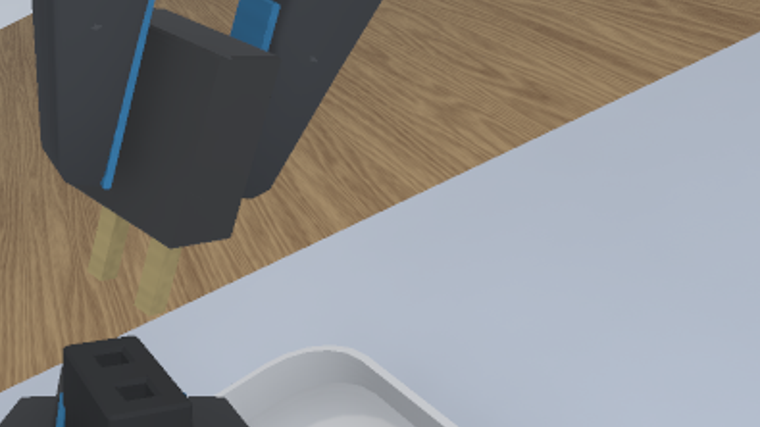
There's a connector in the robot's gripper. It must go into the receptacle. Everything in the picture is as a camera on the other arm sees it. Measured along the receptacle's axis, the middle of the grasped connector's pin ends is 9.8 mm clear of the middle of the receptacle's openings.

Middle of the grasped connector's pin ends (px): (125, 291)
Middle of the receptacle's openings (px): (124, 371)
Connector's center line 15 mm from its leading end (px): (156, 165)
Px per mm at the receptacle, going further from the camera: 4.3
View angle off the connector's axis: 64 degrees
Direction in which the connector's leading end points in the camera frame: [-0.22, 0.92, 0.33]
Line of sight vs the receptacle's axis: 62 degrees
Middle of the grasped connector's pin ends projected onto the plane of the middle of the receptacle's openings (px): (124, 372)
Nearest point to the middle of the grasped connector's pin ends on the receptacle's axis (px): (124, 291)
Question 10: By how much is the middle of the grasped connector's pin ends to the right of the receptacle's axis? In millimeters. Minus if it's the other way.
0
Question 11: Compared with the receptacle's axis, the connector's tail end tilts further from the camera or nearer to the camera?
Nearer
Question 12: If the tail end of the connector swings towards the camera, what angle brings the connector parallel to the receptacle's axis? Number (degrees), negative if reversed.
-3
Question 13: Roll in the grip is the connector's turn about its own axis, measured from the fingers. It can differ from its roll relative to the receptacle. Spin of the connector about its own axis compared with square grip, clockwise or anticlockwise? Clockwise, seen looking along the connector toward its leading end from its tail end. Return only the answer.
Anticlockwise
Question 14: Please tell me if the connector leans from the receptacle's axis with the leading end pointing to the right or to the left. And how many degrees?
12 degrees left
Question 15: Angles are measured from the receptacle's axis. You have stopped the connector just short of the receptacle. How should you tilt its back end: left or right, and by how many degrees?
Left, 12°
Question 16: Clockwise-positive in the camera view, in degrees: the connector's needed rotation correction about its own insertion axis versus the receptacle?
22°
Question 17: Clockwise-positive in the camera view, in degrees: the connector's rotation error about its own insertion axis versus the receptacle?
-22°
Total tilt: 12 degrees
